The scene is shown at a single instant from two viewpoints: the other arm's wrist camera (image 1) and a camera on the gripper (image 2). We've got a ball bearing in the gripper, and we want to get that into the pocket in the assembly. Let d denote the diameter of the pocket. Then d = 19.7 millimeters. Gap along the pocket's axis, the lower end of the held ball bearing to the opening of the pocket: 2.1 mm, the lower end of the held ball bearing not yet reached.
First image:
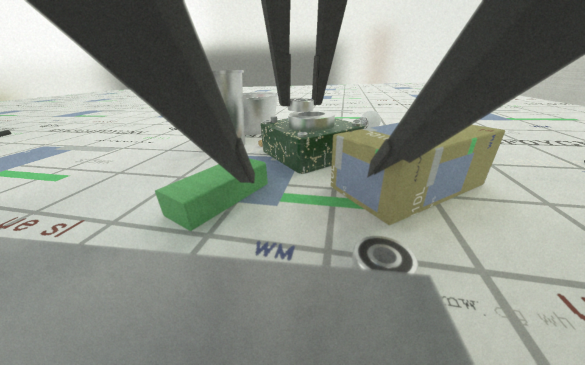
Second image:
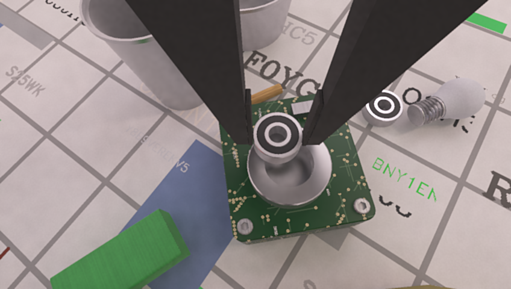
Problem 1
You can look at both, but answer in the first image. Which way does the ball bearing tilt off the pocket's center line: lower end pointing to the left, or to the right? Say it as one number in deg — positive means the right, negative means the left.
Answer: -3
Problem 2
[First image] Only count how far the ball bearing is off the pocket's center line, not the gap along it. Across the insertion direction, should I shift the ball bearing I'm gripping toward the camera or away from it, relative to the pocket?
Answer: I should shift it toward the camera.
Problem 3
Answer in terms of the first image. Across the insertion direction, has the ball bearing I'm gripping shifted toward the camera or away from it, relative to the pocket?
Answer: It has shifted away from the camera.
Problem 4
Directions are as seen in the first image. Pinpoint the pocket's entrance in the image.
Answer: (311, 113)
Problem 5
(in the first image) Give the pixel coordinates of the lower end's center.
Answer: (300, 109)
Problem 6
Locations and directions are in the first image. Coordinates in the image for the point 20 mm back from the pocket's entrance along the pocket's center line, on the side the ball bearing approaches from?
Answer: (311, 83)
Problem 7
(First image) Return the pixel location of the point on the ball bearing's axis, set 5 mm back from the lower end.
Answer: (300, 102)
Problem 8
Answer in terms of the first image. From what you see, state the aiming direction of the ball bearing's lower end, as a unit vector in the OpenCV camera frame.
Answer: [-0.02, 0.89, 0.45]
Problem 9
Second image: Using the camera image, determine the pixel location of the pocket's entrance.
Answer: (289, 162)
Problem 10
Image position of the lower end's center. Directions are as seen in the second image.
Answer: (276, 141)
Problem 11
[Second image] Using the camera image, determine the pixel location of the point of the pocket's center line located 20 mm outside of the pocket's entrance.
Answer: (292, 143)
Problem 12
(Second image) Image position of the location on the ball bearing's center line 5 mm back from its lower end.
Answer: (277, 136)
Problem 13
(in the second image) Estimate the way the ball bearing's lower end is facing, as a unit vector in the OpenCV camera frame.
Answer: [0.01, 0.37, 0.93]
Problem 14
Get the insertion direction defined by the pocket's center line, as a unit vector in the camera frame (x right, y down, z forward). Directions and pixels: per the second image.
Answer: [0.06, 0.38, 0.92]
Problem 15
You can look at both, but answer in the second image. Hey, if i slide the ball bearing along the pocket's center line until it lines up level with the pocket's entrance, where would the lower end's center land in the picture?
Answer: (276, 143)
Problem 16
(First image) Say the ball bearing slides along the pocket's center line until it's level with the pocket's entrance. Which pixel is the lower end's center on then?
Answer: (300, 112)
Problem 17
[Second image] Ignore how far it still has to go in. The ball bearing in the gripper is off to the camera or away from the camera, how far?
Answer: Away from the camera, 8.0 mm.
